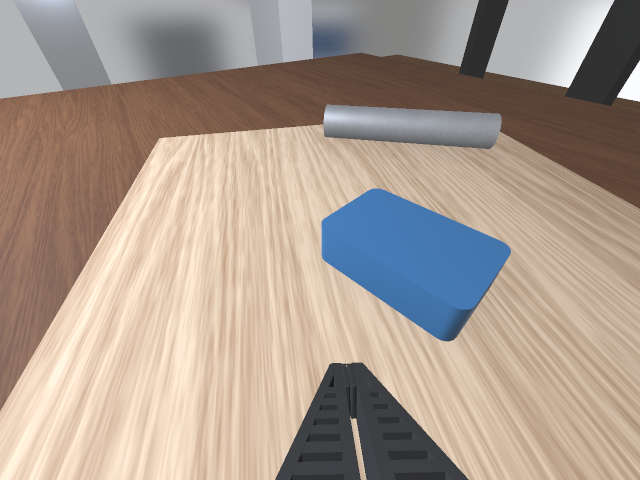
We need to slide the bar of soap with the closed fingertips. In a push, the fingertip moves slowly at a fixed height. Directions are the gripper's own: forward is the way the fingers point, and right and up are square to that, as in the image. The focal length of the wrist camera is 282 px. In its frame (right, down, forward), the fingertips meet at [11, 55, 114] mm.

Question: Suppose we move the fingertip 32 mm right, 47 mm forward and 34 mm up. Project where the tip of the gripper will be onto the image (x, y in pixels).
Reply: [394, 269]

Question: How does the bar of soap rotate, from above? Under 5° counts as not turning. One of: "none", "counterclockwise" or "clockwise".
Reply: none
